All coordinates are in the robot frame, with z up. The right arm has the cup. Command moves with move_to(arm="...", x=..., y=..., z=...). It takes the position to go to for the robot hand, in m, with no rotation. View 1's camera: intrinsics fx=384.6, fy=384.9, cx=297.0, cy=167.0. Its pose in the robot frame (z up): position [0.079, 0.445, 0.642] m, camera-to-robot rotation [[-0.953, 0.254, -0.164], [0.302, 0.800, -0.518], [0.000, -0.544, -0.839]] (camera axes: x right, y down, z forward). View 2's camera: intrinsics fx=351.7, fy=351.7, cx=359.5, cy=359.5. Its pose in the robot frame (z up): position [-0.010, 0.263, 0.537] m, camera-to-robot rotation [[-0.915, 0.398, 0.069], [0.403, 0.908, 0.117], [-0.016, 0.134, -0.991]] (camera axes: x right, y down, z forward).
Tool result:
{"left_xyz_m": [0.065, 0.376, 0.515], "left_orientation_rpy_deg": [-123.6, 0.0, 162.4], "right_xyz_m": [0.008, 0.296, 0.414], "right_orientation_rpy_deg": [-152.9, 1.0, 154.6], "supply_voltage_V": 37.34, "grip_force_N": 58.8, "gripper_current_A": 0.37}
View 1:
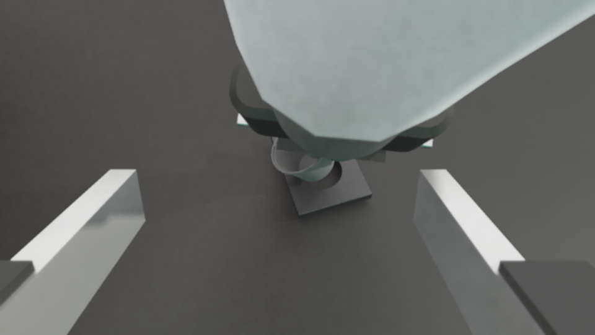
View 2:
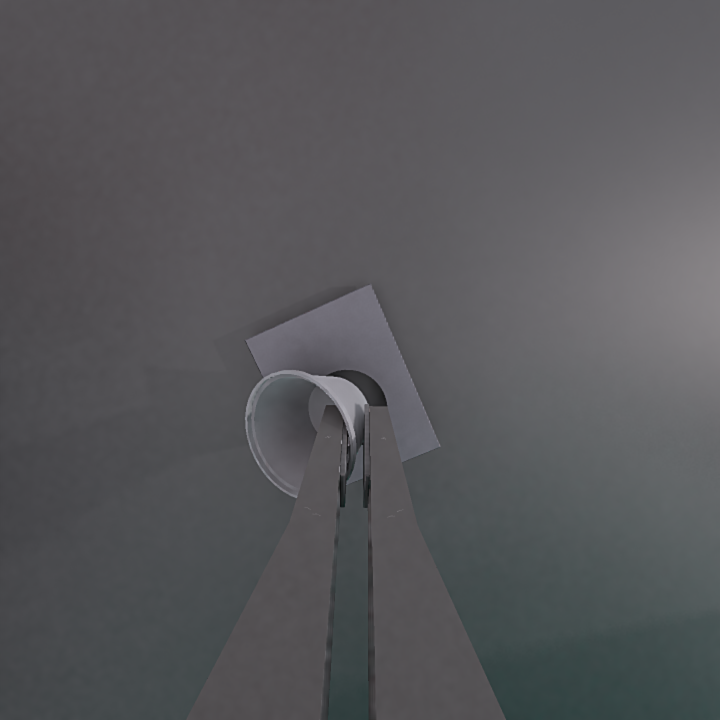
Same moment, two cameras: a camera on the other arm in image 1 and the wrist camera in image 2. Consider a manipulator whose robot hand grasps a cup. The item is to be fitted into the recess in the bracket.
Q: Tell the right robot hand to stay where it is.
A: move_to(arm="right", x=0.008, y=0.296, z=0.414)
